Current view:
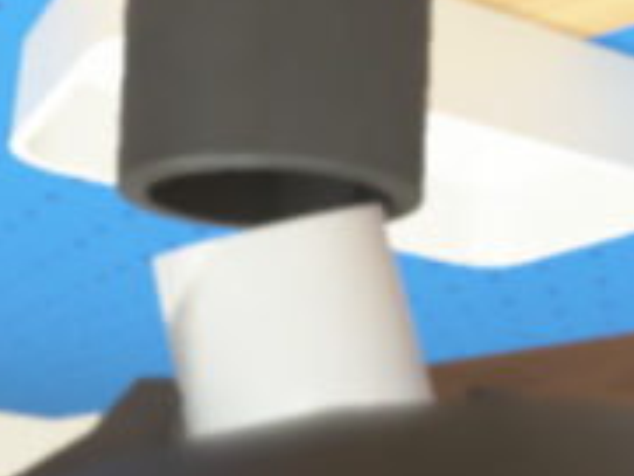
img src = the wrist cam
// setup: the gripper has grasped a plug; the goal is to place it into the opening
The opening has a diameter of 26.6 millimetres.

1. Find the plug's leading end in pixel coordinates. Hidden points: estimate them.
(266, 233)
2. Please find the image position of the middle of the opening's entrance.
(269, 201)
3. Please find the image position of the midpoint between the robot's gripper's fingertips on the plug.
(322, 459)
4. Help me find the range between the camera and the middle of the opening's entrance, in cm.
13.0 cm
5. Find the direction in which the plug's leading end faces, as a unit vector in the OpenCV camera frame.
[-0.23, -0.97, -0.12]
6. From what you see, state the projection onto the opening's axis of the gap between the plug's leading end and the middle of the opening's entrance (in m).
0.004 m
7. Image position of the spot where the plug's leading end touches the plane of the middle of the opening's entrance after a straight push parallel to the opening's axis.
(268, 192)
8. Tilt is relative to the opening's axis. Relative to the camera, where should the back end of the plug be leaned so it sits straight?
Toward the camera
